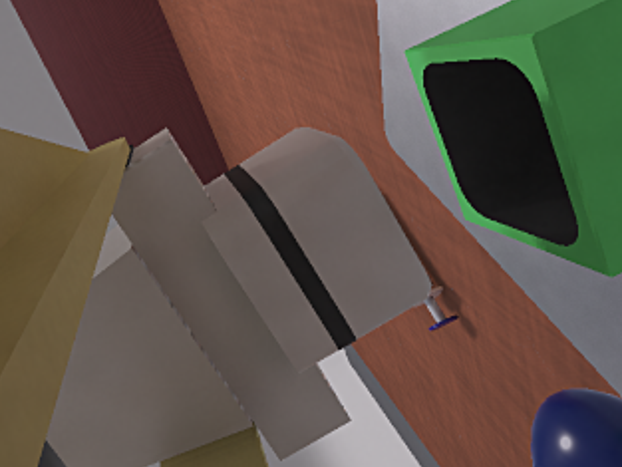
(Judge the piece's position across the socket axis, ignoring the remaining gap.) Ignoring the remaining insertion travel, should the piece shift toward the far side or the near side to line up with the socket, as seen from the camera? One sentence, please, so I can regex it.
It should shift toward the near side.

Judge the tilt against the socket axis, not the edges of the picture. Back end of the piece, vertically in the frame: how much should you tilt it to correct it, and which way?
7°, up

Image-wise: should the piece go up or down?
Down

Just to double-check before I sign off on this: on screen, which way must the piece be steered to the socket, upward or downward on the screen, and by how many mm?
Downward, 0.8 mm

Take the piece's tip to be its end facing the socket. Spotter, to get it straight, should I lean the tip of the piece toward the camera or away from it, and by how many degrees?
Away from the camera, 4°

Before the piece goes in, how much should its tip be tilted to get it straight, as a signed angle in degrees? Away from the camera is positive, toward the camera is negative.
+4°

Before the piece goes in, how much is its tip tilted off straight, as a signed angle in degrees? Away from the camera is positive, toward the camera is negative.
-4°
